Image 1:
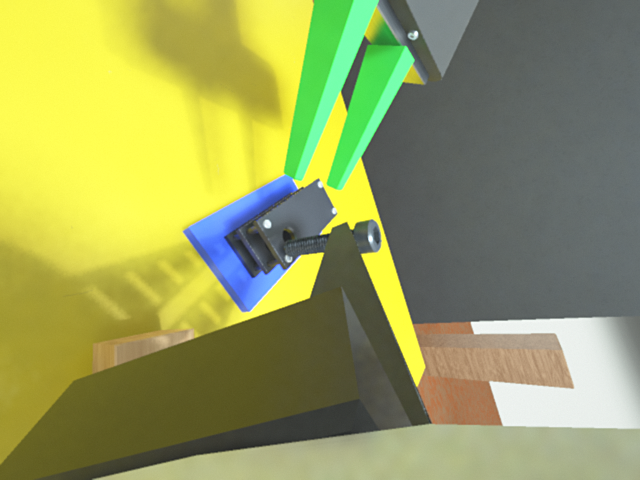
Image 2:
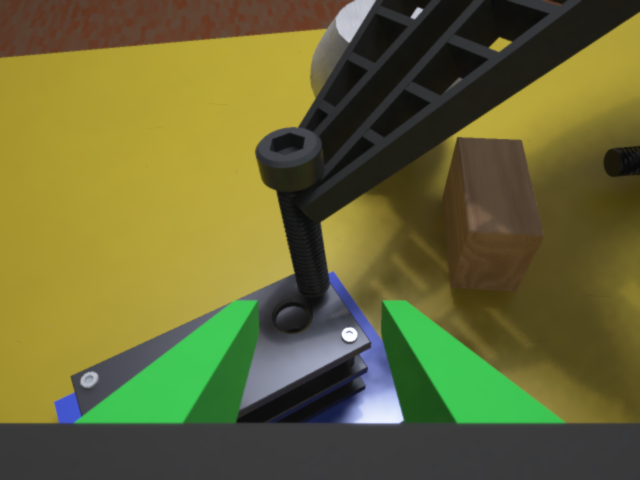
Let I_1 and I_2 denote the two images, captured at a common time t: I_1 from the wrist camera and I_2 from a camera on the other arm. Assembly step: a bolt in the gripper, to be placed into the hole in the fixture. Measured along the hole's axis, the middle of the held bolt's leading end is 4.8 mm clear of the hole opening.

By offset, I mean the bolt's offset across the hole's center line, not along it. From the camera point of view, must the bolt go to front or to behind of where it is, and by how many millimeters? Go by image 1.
To behind, 9.4 mm
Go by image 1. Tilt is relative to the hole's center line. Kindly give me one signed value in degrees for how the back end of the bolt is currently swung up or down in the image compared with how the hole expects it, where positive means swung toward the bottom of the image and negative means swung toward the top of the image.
+7°
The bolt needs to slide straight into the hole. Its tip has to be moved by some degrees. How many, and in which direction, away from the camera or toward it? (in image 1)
4 degrees, away from the camera.
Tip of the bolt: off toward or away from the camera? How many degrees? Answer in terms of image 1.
Toward, 4°
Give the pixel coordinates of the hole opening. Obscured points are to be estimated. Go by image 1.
[289, 236]
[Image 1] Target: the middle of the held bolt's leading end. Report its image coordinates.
[289, 248]
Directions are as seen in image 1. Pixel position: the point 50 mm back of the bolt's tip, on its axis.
[358, 238]
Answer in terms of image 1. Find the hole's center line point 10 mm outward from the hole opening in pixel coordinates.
[299, 233]
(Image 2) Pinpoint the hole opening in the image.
[292, 315]
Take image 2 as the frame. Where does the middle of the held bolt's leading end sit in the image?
[313, 285]
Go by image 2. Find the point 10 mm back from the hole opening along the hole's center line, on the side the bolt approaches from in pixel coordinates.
[290, 300]
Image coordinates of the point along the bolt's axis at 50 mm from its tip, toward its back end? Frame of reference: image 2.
[293, 174]
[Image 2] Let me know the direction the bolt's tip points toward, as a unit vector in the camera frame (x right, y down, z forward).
[0.11, 0.70, 0.70]
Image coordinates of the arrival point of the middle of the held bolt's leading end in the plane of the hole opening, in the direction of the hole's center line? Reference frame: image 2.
[314, 292]
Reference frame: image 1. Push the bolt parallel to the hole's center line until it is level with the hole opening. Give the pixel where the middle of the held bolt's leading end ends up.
[284, 250]
